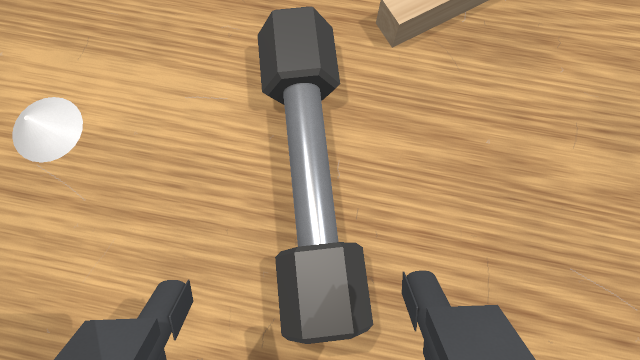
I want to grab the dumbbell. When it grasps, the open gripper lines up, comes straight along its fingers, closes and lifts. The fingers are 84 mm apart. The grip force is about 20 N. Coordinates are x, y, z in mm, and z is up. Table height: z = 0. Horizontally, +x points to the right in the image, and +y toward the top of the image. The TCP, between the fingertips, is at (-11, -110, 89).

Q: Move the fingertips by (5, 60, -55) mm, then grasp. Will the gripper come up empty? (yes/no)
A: yes

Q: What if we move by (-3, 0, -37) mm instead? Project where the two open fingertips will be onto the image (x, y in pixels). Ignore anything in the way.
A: (211, 287) and (380, 281)

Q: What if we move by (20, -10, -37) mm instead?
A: (255, 309) and (428, 303)

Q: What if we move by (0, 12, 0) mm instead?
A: (194, 260) and (400, 252)

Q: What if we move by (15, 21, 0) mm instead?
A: (232, 238) and (435, 230)
